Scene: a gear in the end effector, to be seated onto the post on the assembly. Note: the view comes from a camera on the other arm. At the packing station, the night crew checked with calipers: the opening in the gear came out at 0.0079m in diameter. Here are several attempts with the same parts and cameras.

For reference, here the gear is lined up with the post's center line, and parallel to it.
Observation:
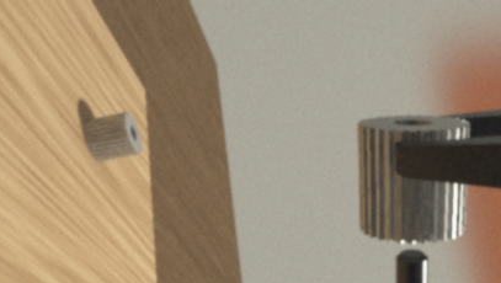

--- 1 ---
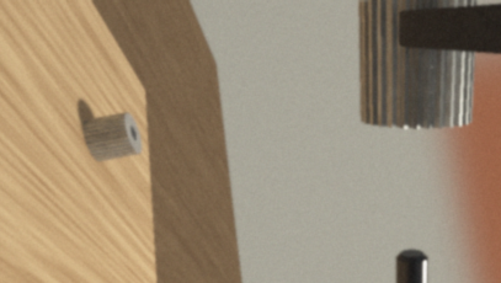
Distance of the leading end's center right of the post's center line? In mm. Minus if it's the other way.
0

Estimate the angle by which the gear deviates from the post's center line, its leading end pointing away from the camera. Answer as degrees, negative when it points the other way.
0
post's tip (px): (411, 252)
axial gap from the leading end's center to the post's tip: 27 mm

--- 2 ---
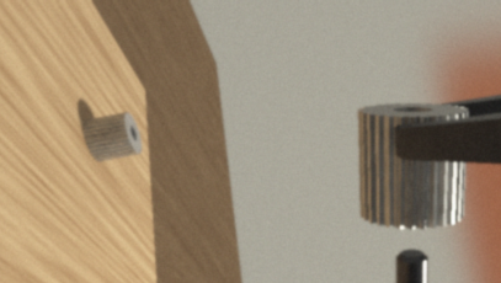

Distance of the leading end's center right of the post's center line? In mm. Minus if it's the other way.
0

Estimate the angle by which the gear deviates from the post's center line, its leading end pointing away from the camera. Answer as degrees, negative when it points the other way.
0
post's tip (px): (411, 252)
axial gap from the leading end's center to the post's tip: 8 mm

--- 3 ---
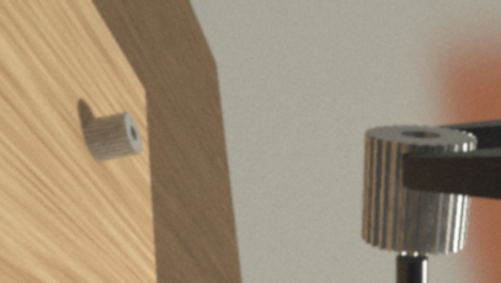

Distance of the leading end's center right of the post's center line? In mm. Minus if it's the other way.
0

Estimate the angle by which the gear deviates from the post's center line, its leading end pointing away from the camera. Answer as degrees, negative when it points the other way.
+1
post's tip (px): (411, 252)
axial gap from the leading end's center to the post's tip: 3 mm

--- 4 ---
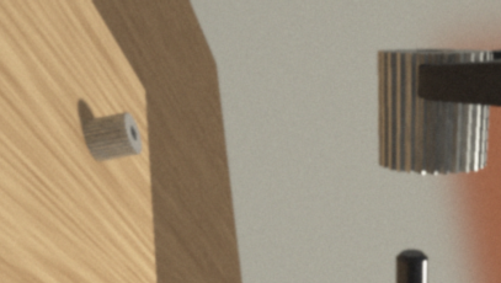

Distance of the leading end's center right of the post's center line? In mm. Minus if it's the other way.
+4

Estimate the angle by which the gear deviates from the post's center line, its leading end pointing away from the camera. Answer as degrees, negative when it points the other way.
0
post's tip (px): (411, 252)
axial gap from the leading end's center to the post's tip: 18 mm

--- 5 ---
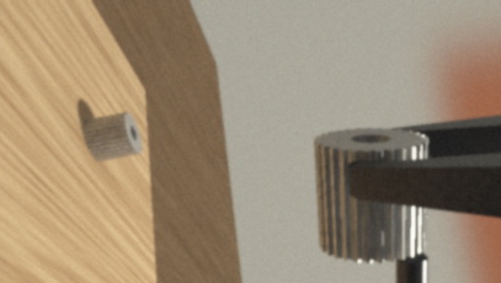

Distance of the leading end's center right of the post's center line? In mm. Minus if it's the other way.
-8

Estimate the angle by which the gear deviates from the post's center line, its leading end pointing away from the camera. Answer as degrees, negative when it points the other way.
+2
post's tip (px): (411, 252)
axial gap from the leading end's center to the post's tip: 3 mm

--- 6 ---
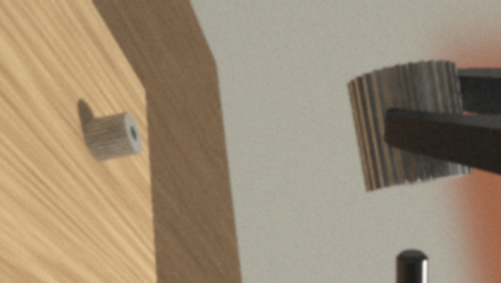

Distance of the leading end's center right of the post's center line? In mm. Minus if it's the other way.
+1

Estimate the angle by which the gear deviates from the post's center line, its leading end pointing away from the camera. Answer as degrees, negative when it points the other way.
-15
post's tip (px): (411, 252)
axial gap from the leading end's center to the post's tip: 15 mm

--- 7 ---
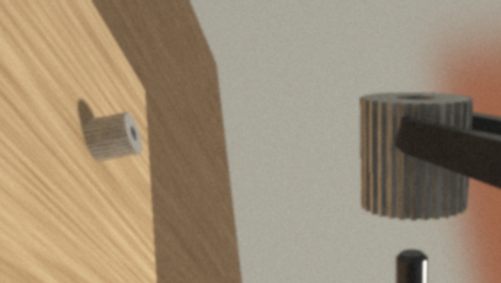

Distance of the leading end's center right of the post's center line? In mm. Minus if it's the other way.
0

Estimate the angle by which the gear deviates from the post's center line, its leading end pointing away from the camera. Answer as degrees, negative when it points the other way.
0
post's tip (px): (411, 252)
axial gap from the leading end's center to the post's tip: 10 mm
